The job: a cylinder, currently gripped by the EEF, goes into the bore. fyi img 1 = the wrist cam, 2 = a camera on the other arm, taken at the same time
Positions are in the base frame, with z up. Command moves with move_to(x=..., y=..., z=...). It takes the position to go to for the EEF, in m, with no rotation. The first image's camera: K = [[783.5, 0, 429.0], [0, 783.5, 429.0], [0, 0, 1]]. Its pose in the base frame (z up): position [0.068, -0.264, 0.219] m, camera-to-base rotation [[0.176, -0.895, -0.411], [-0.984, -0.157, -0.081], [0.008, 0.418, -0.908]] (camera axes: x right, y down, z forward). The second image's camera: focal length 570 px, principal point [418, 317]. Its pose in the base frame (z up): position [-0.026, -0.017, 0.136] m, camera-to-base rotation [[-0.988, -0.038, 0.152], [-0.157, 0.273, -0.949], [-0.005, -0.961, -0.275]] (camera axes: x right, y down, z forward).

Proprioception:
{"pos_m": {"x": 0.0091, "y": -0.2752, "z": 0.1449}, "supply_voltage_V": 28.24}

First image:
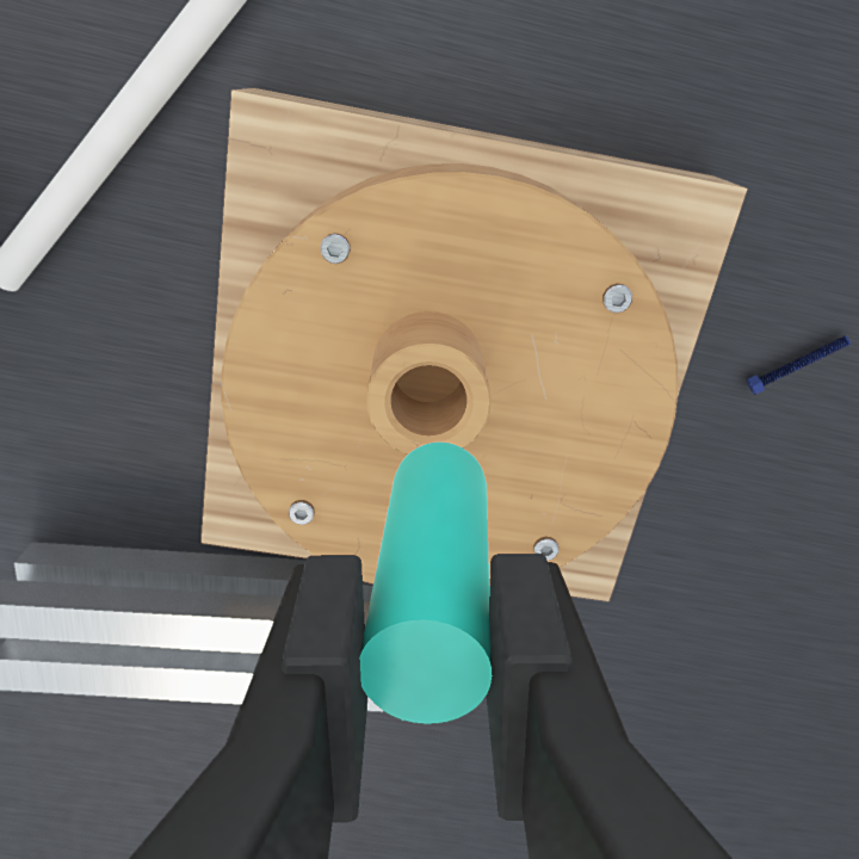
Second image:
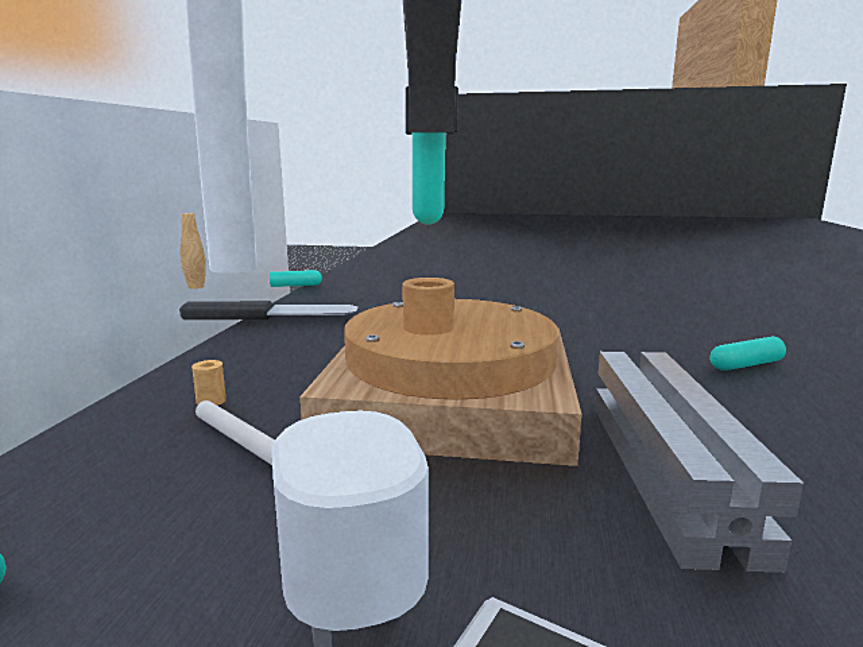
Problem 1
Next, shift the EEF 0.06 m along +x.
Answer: move_to(x=0.0691, y=-0.2752, z=0.1449)
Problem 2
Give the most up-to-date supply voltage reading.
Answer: 28.24 V
